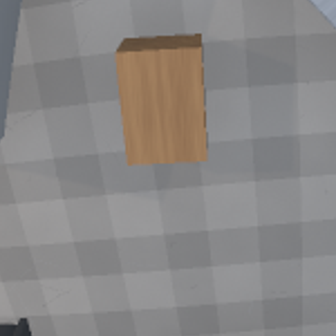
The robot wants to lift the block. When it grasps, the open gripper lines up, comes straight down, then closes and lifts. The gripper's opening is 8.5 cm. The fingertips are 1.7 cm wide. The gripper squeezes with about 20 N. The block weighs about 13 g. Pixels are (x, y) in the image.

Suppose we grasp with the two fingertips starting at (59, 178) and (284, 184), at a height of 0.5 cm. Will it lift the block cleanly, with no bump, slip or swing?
No
